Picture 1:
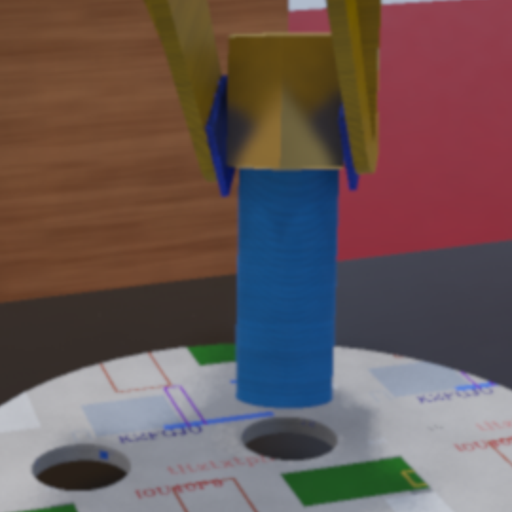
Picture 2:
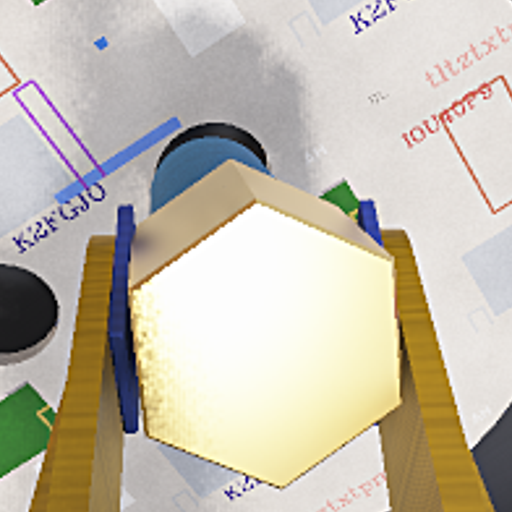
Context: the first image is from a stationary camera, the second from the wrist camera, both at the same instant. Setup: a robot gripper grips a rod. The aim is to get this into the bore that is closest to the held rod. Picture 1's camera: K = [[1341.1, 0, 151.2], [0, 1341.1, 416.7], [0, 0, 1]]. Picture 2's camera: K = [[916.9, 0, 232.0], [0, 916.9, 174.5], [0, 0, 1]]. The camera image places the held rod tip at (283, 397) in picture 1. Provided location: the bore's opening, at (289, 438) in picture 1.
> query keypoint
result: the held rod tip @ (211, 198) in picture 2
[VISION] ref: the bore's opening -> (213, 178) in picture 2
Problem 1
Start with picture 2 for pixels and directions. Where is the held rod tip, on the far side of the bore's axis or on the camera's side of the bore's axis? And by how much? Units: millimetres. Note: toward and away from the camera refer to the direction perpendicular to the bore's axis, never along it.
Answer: camera's side, 0.8 mm

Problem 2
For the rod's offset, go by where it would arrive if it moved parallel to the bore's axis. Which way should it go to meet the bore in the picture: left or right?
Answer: Right

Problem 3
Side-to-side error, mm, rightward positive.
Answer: -1.8 mm

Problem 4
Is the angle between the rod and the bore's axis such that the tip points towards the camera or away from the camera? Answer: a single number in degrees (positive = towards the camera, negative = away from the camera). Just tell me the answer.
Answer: -12

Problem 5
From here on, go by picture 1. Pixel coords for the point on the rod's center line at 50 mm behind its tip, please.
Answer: (288, 214)

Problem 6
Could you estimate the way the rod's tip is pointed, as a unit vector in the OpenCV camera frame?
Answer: [0.00, 0.97, 0.24]

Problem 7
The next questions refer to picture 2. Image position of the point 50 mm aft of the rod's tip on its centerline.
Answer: (232, 253)

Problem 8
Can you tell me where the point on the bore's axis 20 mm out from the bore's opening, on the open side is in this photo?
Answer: (225, 212)

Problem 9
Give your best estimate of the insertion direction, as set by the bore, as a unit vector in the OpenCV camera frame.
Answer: [-0.15, -0.35, 0.92]

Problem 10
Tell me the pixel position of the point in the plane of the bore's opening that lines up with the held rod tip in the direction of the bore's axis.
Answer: (204, 177)

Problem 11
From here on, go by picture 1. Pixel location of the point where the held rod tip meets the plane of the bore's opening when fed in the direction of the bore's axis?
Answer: (282, 436)
